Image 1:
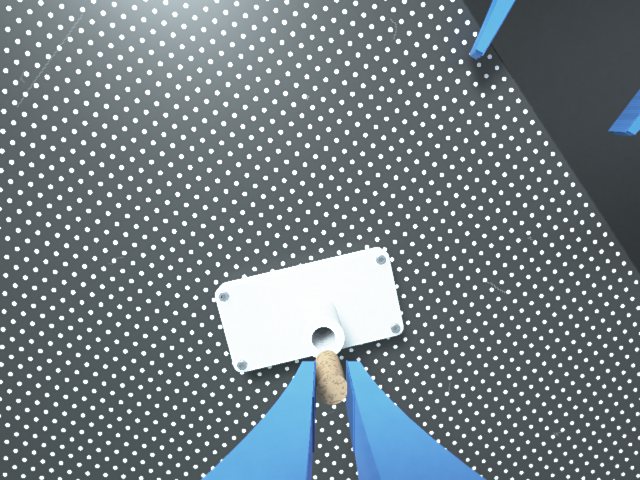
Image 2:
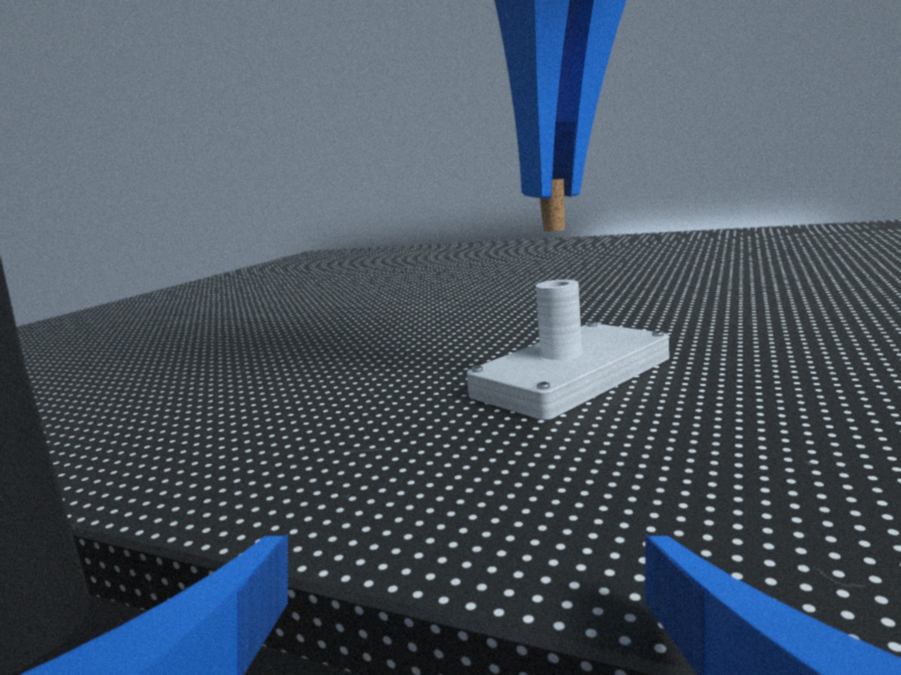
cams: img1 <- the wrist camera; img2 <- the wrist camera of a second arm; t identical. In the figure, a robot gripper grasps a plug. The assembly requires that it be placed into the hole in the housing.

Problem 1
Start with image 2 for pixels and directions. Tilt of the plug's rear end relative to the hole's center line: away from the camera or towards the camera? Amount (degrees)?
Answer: 0°
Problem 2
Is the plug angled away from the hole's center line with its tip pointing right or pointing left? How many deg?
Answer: 0°
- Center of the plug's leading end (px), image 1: (327, 361)
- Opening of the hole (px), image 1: (323, 338)
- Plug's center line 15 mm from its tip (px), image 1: (330, 377)
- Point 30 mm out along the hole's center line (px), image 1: (327, 364)
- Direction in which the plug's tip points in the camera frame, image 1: [-0.06, -0.11, 0.99]
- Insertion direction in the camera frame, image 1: [-0.05, -0.11, 0.99]
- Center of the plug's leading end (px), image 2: (554, 230)
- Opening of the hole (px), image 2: (556, 283)
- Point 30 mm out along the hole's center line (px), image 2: (553, 225)
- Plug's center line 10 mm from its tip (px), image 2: (552, 209)
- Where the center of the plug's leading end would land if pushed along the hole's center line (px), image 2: (557, 284)
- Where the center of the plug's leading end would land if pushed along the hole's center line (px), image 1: (323, 337)
